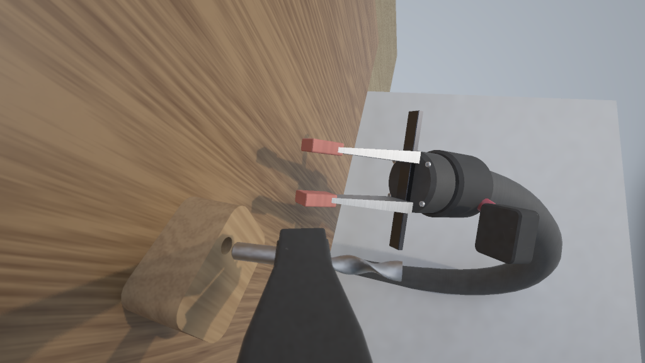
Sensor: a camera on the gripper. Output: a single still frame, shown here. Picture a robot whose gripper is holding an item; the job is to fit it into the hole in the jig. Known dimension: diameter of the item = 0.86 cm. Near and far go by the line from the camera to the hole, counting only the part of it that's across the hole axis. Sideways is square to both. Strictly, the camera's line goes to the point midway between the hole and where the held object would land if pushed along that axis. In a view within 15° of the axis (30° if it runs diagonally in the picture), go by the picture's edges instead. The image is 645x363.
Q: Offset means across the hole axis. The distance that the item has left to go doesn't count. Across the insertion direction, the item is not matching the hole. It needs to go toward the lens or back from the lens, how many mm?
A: Back from the lens, 5 mm.
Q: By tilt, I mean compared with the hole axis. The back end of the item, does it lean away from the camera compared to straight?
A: Yes
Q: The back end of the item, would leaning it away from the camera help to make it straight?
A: No
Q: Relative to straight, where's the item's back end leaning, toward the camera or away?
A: It's leaning away from the camera.
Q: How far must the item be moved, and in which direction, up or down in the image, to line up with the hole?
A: 1 mm up
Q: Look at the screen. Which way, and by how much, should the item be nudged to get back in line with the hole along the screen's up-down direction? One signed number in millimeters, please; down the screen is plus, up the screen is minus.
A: -1 mm
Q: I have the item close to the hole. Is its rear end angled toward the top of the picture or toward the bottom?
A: Top
